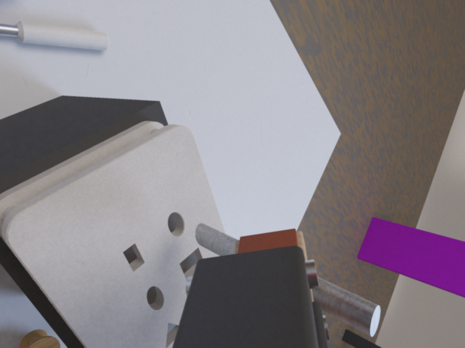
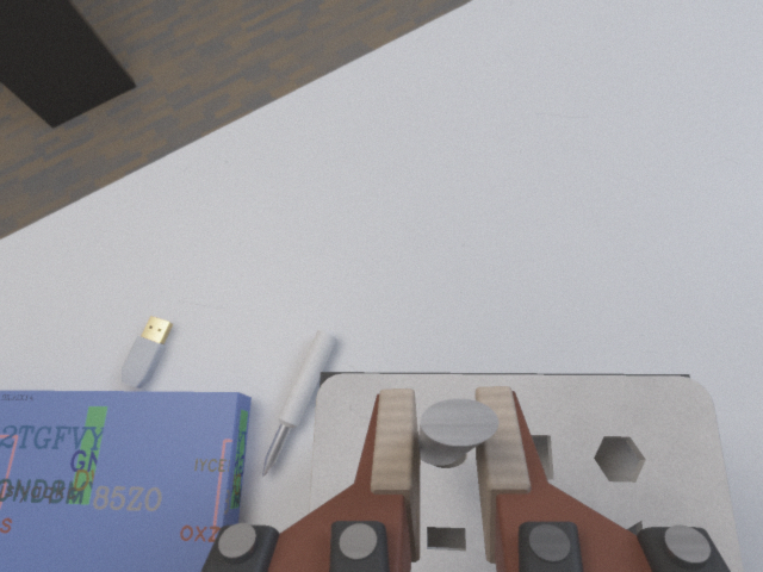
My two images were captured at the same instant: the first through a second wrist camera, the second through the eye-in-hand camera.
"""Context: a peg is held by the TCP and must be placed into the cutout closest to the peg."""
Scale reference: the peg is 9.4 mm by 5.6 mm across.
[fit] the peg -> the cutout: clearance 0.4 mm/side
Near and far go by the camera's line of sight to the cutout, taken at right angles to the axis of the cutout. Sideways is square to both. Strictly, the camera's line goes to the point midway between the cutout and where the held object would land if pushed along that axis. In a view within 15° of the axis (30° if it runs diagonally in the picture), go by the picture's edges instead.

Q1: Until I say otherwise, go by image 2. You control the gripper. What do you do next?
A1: Tilt the peg's tail end 4° left, pivoting on its tip. Shift the peg 1.3 mm right. Then push it straight in.
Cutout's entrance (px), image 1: (176,224)
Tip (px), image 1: (202,234)
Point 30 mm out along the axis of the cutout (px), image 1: (235,252)
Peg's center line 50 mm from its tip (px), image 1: (347,307)
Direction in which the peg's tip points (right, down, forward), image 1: [-0.74, -0.22, 0.63]
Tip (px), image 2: (438,452)
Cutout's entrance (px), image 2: (445,454)
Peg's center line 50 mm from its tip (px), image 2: (455,427)
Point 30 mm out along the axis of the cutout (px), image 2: (444,447)
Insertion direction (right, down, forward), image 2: [0.12, 0.35, 0.93]
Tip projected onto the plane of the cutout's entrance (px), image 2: (439,454)
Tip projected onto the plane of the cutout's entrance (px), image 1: (174,222)
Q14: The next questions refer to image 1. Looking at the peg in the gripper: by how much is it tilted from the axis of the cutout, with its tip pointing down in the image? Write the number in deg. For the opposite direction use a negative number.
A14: -1
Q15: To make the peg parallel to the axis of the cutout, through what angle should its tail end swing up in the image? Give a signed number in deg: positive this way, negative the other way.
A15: +1
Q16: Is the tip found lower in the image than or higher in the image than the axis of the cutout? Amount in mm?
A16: Higher, 0.6 mm
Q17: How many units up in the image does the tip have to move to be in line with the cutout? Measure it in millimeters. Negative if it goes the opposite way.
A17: -0.6
